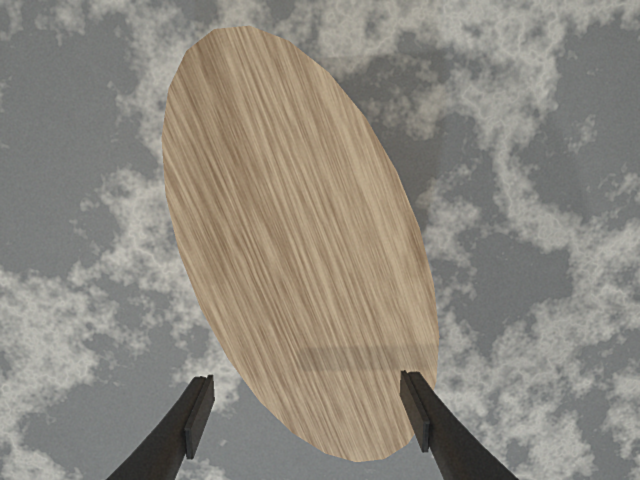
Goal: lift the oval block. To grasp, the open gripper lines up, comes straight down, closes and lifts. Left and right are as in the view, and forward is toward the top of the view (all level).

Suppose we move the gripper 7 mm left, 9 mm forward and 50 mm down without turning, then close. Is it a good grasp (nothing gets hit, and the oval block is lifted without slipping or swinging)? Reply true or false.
false

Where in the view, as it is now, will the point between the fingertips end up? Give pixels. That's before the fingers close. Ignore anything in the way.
(290, 298)

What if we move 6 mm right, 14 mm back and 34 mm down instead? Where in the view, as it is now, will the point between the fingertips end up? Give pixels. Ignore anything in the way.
(323, 369)

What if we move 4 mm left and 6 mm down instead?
(293, 374)
